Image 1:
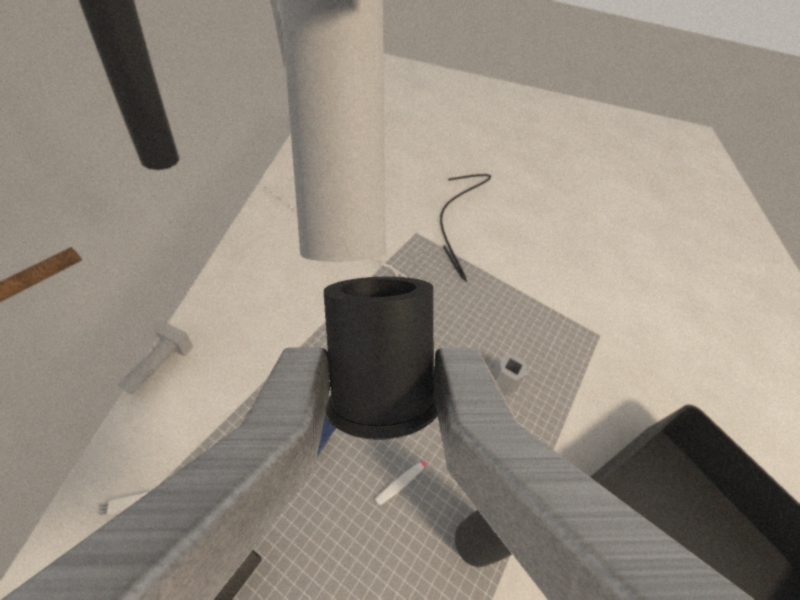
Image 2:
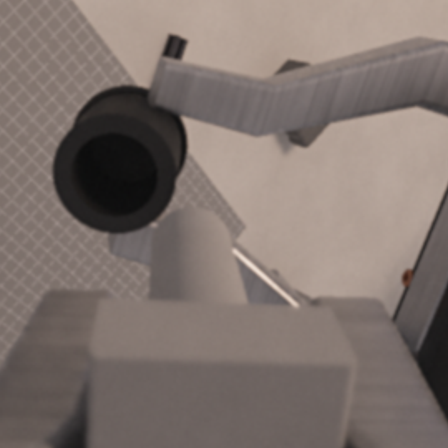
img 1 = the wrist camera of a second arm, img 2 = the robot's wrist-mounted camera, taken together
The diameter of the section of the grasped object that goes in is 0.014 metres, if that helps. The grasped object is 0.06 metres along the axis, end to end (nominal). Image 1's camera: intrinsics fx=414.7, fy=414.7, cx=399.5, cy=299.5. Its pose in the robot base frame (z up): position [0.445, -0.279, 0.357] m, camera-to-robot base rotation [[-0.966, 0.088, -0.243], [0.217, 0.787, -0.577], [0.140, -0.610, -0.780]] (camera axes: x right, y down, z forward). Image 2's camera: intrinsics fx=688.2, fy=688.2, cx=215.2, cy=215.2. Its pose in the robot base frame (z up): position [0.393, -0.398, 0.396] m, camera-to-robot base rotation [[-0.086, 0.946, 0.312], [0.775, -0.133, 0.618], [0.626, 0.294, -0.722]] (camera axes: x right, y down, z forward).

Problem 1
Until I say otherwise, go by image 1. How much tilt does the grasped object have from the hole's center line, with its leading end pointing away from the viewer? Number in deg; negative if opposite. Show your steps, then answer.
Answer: Leading end at [343, 252]
30 mm back along its center line: [334, 45]
If it were straight, that would be at [331, 48]
The difference has a component of 3.7 px toward the viewer
At about 2.32 px/mm, that's 3.7 / 2.32 = 1.6 mm
Its tail end leans asin(1.6 / 30) = 3° that way, so its leading end points away from the viewer
=> 3
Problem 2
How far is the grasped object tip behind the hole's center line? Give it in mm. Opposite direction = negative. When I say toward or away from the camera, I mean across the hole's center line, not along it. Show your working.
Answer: Image 1: leading end at [343, 252], hole at [378, 287]
Image 2: leading end at [191, 244], hole at [114, 175]
Let g be the gap along the axis, d the offset away from image 1's camera, and s the offset to the right in image 1
s ≈ -6.2 mm
In image 1 it looks 6.0 mm out along the axis: 0.97 g + 0.23 d + 0.01 s = 6.0
In image 2 it looks 17.2 mm across the axis (right is positive): -0.98 d - 0.21 s = 17.2
Solving: g = 10.1 mm, d = -16.2 mm
=> -16.2
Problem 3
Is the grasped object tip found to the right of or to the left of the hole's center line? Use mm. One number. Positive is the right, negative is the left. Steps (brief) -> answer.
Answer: Leading end at [343, 252], hole at [378, 287]
Gap along the axis ≈ 10.1 mm
Pushed straight in, it lands at [347, 310]
Its miss has a component of 32.3 px to the left
Scale that way ≈ 5.25 px/mm
Offset = 32.3 / 5.25 = 6.2 mm
=> -6.2
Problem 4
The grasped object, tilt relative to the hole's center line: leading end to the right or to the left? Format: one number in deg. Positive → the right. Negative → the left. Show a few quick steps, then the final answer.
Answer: Leading end at [343, 252]
30 mm back along its center line: [334, 45]
If it were straight, that would be at [331, 48]
The difference has a component of 3.3 px to the right
At about 6.97 px/mm, that's 3.3 / 6.97 = 0.5 mm
Its tail end leans asin(0.5 / 30) = 1° that way, so its leading end points to the left
=> -1
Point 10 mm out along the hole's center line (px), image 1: [376, 240]
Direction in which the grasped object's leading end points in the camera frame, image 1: [0.00, 0.95, 0.31]
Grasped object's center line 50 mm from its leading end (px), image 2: [208, 408]
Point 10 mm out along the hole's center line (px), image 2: [107, 190]
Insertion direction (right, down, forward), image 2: [-0.02, -0.31, 0.95]
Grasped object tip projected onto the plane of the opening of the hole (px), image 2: [192, 226]
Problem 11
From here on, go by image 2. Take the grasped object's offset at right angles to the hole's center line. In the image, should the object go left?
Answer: Yes
